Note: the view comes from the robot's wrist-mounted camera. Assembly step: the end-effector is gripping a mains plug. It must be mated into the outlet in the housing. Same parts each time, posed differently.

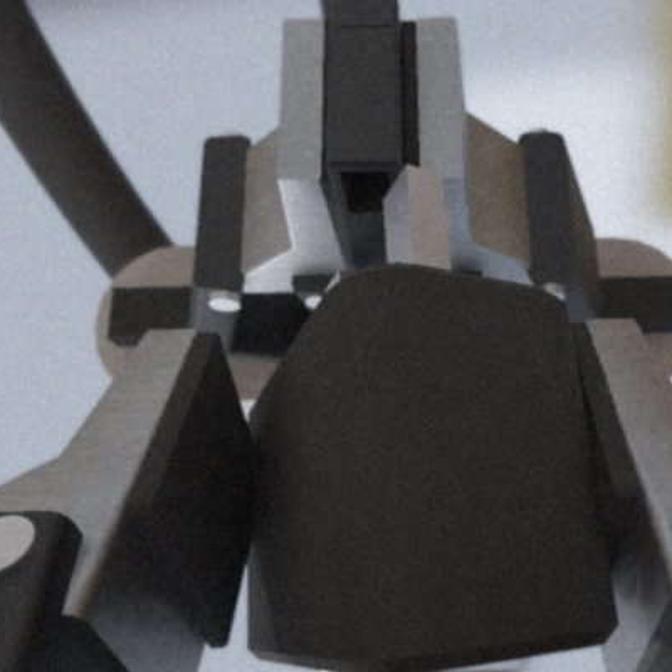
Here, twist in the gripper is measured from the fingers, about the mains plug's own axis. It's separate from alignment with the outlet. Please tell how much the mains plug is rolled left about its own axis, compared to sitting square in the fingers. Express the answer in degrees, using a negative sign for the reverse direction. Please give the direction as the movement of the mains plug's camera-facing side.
-26

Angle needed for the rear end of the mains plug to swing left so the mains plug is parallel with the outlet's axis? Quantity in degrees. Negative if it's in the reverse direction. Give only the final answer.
+3

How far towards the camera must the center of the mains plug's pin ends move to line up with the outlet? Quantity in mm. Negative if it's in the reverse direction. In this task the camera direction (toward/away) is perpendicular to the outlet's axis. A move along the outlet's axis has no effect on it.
-3.1

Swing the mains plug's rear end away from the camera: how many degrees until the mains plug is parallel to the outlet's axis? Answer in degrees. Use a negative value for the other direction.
+1

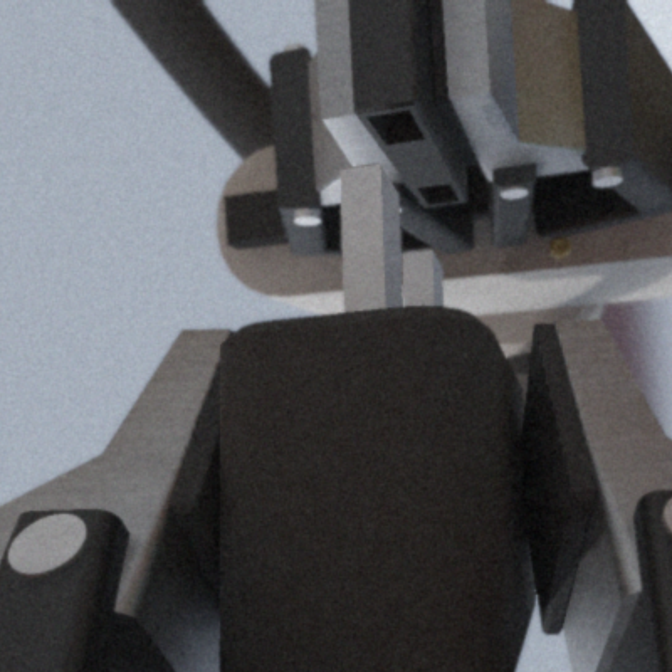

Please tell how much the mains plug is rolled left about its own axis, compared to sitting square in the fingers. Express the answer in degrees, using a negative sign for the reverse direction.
+12

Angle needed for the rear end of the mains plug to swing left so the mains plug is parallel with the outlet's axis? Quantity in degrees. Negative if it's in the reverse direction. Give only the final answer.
-1

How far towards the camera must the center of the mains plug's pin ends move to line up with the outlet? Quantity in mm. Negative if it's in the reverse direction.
-11.9

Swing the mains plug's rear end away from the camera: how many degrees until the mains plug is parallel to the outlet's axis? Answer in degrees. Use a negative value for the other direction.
+5

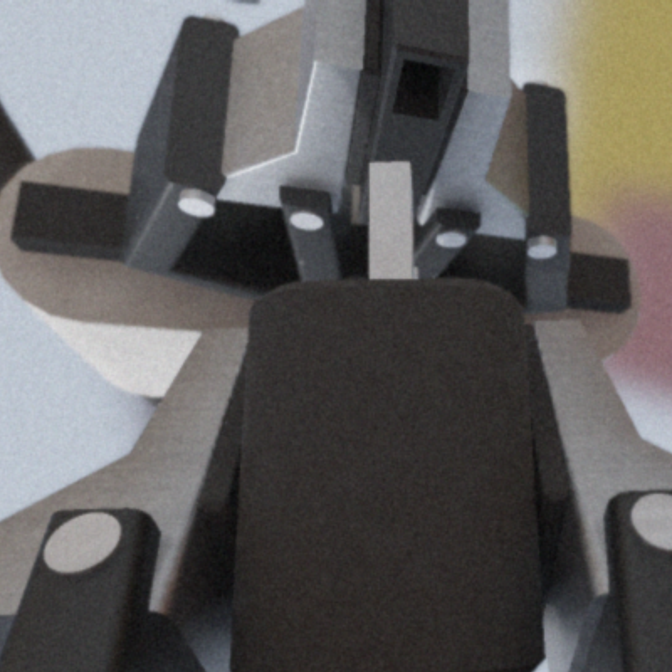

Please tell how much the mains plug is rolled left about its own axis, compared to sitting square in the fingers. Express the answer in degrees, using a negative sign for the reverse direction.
0

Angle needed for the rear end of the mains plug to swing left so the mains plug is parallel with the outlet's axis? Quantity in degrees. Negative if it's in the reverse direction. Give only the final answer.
+1

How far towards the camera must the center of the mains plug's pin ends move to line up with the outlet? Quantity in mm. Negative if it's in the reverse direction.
+3.5

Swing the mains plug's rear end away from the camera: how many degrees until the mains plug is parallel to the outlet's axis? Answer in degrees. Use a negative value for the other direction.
0

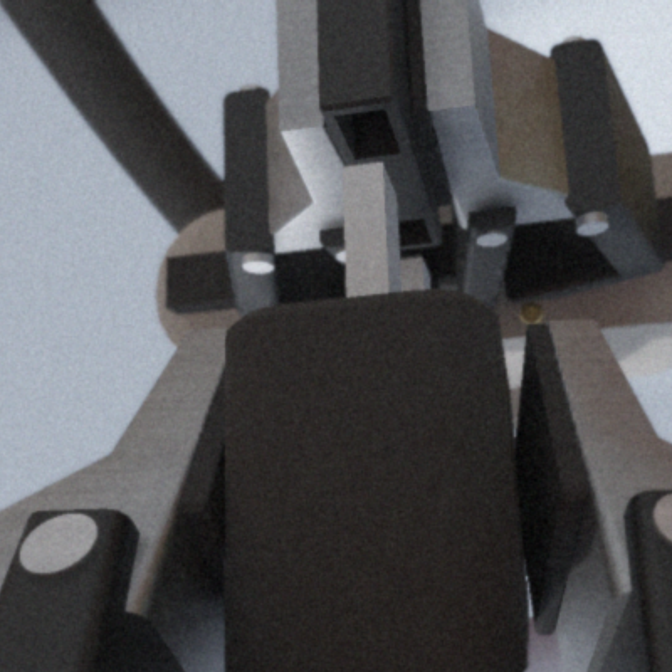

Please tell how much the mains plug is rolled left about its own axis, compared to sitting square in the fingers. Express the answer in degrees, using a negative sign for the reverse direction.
+9

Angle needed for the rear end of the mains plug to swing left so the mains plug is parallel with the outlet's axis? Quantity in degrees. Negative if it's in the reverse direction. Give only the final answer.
0

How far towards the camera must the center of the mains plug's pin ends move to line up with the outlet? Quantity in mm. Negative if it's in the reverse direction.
0.0

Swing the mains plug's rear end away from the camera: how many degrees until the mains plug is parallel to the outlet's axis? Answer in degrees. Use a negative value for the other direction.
0

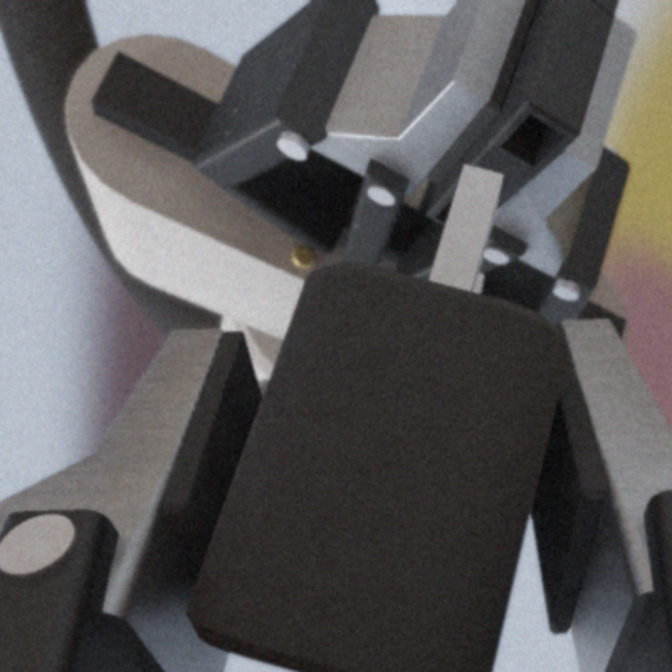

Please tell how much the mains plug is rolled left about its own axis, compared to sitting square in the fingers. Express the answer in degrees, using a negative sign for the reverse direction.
-1

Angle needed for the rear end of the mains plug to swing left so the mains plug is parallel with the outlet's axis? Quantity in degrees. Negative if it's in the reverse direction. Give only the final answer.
+2

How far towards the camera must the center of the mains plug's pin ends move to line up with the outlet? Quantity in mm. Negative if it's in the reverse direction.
-6.9

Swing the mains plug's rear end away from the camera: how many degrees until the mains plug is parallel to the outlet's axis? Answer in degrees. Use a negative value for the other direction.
-1

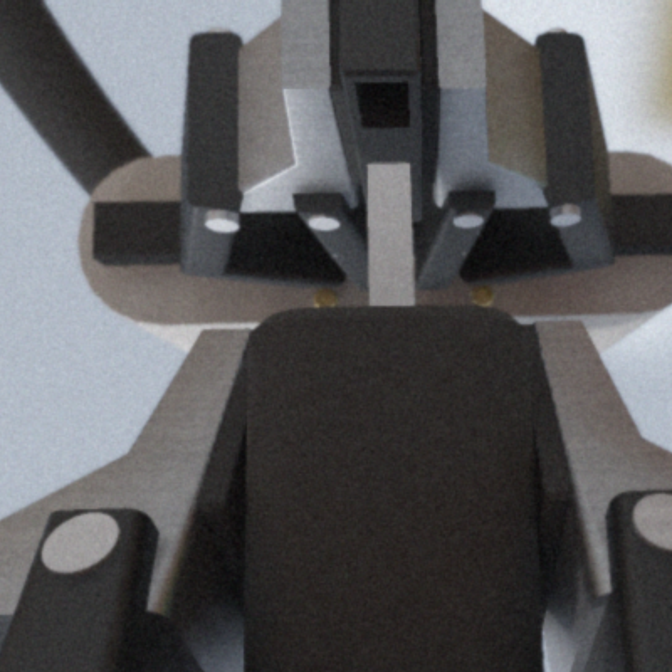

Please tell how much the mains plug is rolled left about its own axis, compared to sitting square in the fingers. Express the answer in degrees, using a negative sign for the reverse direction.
-1

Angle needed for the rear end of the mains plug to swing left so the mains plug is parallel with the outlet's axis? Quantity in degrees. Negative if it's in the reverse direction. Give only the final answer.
0

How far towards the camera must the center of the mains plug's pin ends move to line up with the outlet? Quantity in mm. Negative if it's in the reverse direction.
+0.1

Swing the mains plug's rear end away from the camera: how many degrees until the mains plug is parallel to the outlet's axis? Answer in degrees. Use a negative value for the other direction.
0

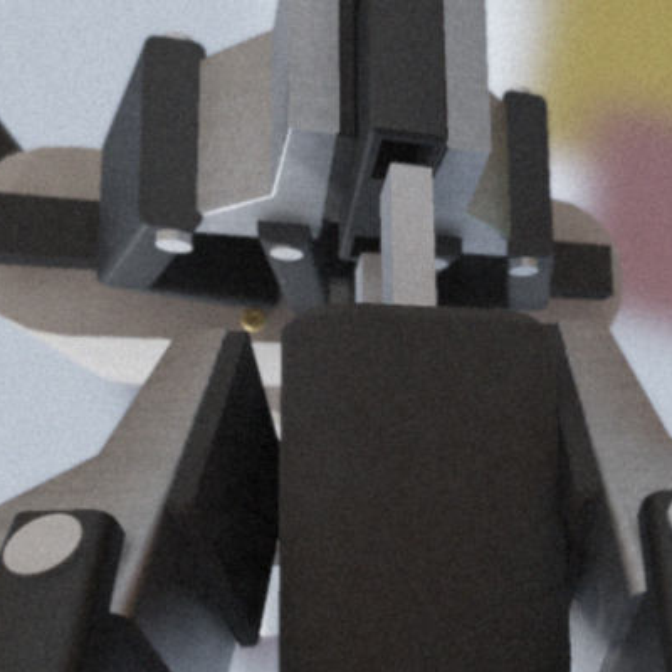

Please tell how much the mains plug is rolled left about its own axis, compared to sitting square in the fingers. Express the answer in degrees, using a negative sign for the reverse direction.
-14

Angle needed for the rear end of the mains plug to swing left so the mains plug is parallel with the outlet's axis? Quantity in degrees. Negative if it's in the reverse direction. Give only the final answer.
0

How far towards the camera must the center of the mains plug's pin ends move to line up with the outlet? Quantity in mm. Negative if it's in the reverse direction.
-0.2

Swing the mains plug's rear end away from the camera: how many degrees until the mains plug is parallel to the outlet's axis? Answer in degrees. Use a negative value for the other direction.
0

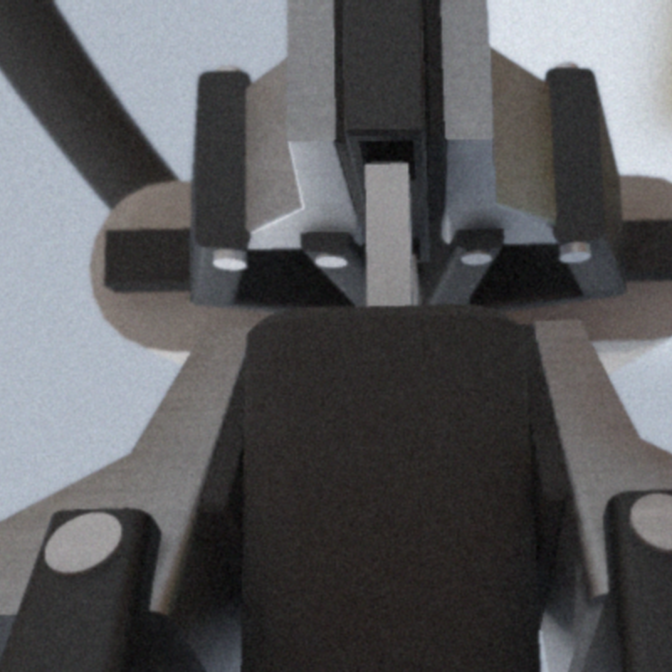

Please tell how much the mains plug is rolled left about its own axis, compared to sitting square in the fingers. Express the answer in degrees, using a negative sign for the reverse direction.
0

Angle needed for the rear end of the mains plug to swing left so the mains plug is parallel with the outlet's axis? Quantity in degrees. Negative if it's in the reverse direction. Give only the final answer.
0

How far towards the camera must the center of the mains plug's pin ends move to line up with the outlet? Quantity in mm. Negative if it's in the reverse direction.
0.0

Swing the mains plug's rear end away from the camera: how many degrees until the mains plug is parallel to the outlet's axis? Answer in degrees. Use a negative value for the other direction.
0
